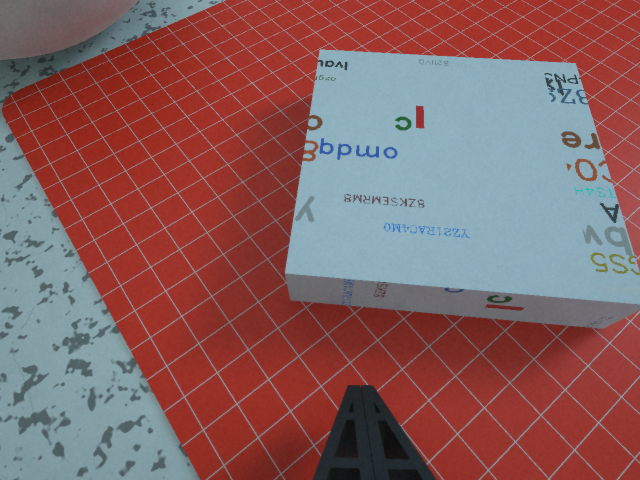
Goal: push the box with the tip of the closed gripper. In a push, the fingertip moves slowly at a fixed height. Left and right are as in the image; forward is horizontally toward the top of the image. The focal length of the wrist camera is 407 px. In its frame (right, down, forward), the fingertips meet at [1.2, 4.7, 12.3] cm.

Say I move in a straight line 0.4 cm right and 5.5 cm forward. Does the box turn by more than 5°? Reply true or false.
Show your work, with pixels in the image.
The push goes from [360, 397] to [363, 238].
In the image, it goes mostly up.
The center of mass is at [444, 172].
The push's line passes left of the center of mass.
Pushing up, left of the center of mass, turns it clockwise.
Answer: true
